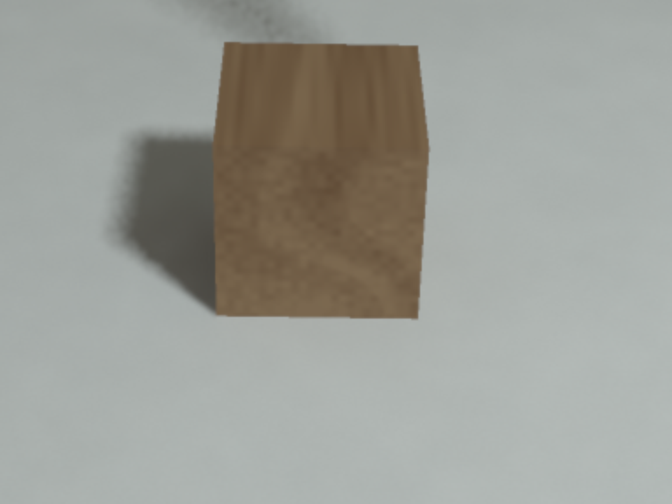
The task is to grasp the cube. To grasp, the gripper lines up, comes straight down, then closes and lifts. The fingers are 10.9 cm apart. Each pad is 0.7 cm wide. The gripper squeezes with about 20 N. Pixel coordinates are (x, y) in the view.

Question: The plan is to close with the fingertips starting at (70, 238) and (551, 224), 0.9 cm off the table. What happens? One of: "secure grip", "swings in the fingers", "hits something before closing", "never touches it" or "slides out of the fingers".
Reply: secure grip
